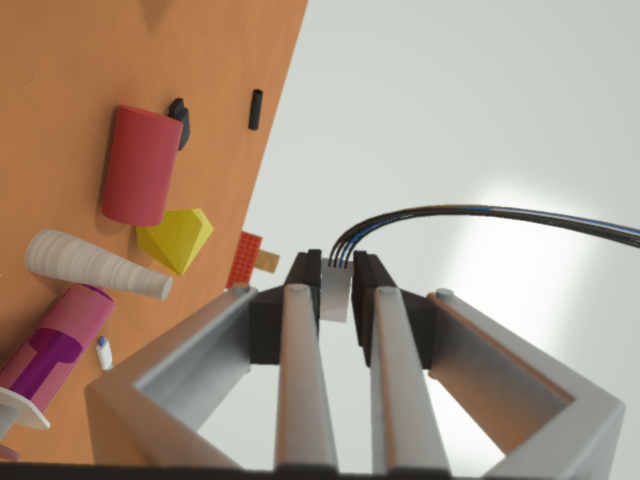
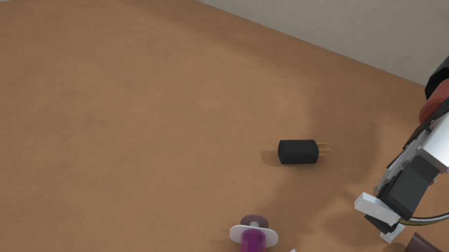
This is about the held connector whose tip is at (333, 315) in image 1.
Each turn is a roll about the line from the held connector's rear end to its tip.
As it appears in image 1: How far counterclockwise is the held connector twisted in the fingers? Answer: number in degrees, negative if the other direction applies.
-7
